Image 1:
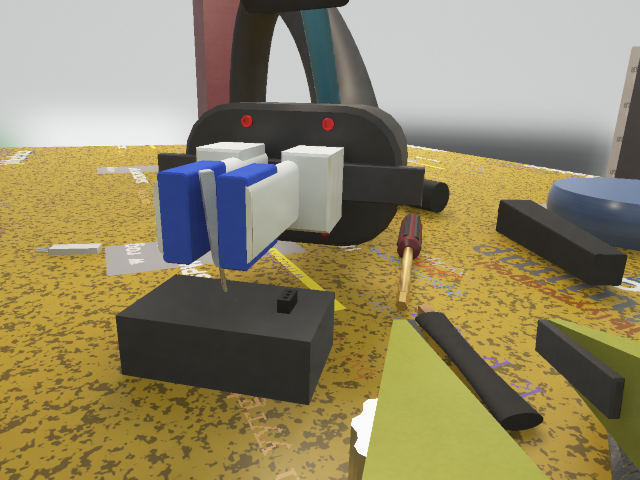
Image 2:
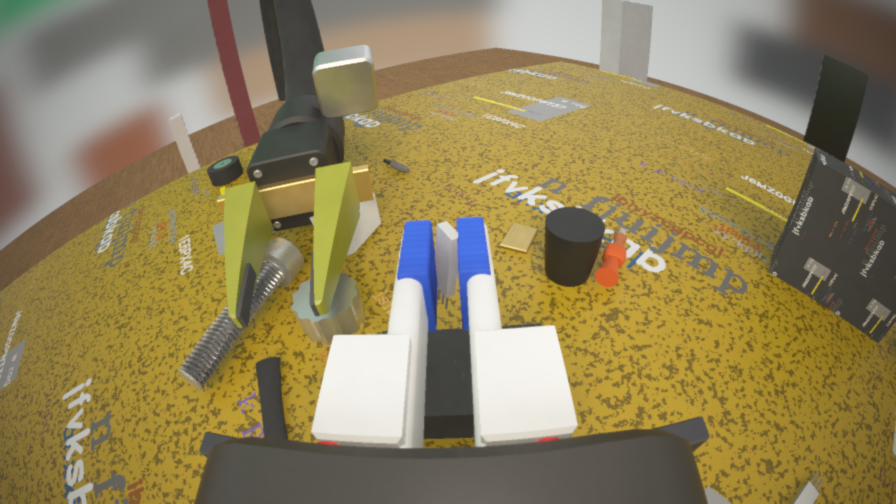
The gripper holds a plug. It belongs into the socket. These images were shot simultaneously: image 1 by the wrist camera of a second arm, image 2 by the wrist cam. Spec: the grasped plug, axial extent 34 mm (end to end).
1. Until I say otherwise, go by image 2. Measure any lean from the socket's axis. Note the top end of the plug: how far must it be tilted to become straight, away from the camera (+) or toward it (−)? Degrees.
3°
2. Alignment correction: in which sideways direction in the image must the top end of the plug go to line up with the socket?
Left
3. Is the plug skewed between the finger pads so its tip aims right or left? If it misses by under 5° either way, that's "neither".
left
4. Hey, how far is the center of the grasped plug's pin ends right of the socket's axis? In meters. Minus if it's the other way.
0.016
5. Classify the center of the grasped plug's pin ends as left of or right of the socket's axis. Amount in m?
0.016 m right
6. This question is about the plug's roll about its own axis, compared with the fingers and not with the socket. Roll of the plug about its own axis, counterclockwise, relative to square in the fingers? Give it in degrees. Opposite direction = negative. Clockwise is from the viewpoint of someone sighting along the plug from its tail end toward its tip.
31
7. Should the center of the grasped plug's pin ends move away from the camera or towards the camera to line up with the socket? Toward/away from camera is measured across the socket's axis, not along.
towards
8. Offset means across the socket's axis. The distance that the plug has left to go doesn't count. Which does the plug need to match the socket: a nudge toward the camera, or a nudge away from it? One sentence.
It needs a nudge toward the camera.
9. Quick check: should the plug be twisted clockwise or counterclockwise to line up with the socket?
clockwise
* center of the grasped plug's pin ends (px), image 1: (224, 288)
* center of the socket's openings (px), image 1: (287, 294)
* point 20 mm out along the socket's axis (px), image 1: (287, 236)
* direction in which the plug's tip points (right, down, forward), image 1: [0.11, 0.97, 0.24]
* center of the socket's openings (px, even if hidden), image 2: (408, 366)
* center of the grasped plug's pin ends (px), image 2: (442, 303)
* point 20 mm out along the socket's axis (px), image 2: (398, 331)
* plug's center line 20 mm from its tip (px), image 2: (446, 263)
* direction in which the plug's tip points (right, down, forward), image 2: [-0.07, 0.76, 0.65]
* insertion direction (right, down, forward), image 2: [0.07, 0.78, 0.63]
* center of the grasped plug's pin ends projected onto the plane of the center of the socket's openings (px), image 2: (444, 319)
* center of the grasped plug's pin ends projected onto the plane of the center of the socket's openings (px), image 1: (225, 318)
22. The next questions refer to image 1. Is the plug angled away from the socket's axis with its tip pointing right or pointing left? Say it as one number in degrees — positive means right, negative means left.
7
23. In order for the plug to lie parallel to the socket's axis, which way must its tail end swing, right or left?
right
